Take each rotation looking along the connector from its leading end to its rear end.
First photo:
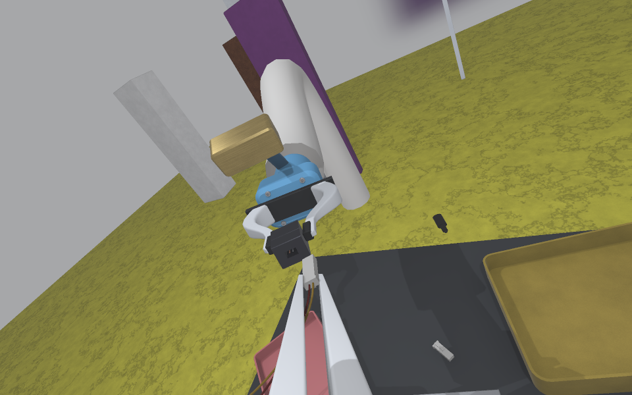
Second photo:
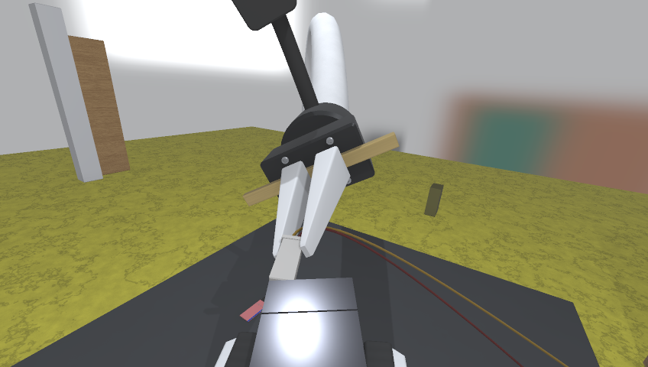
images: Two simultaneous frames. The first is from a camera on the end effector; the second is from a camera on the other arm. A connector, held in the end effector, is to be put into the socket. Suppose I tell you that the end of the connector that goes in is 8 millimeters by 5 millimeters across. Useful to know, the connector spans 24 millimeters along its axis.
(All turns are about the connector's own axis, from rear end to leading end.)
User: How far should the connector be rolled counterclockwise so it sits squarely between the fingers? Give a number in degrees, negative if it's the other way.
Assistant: 31
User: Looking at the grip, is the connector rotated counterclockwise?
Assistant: no
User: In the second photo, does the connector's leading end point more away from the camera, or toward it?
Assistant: toward
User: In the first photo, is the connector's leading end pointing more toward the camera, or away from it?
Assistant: away
